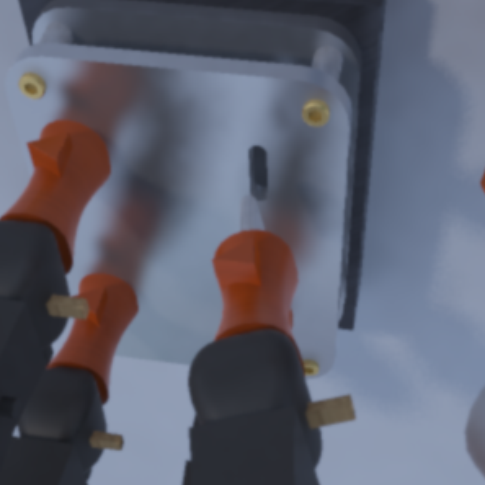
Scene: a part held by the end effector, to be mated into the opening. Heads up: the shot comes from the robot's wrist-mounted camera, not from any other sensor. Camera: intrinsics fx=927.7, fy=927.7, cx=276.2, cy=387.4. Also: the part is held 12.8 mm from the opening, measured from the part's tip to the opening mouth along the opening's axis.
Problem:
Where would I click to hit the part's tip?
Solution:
(255, 224)

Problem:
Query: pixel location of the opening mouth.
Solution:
(258, 174)

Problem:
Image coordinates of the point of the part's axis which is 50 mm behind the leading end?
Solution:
(257, 428)

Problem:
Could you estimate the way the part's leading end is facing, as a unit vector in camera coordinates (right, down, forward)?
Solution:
[-0.02, -0.65, 0.76]

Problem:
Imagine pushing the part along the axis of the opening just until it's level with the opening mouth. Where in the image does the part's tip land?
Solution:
(268, 173)

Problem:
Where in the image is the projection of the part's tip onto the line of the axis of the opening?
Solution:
(244, 224)

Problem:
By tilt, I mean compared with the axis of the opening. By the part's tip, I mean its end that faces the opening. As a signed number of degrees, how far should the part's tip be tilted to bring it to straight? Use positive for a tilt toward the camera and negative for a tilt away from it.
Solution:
+15°

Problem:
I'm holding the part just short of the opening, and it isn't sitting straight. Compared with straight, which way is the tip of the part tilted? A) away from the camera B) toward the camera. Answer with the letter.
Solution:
A

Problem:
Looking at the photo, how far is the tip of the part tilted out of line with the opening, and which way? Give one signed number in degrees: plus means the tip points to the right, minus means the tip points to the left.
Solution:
-8°

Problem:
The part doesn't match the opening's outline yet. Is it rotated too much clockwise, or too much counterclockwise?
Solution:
It's rotated too much counterclockwise.

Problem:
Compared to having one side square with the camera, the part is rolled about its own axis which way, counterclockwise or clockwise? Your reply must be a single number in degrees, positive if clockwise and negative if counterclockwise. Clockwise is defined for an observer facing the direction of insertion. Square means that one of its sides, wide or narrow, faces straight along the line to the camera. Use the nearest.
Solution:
-14
